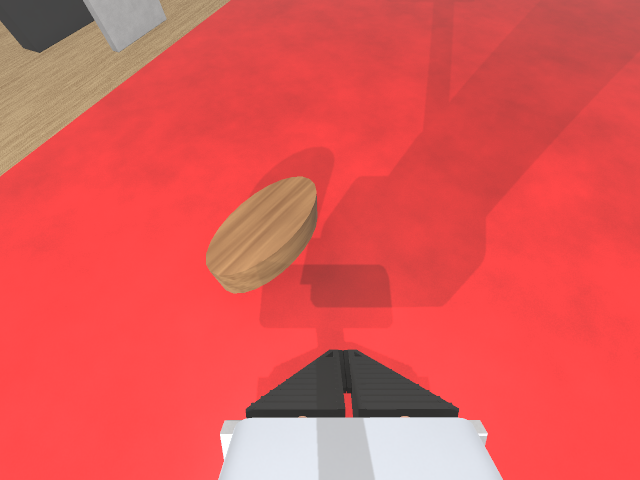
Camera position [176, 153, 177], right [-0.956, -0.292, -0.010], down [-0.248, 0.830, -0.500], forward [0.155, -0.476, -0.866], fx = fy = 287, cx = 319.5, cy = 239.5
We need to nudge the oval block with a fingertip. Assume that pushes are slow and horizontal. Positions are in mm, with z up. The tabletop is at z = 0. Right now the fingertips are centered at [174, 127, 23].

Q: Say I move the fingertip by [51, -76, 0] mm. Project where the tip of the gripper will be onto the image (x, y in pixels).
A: [297, 211]

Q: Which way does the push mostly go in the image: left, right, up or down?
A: up

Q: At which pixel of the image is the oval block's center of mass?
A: [268, 233]

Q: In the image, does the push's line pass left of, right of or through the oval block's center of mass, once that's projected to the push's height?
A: Right of it

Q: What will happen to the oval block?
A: It slides, and turns counterclockwise by about 25° (seen from above).

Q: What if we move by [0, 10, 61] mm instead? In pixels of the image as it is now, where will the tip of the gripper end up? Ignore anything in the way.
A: [346, 352]

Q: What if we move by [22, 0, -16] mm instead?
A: [302, 345]

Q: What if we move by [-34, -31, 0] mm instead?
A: [419, 313]

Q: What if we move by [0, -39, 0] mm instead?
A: [360, 283]
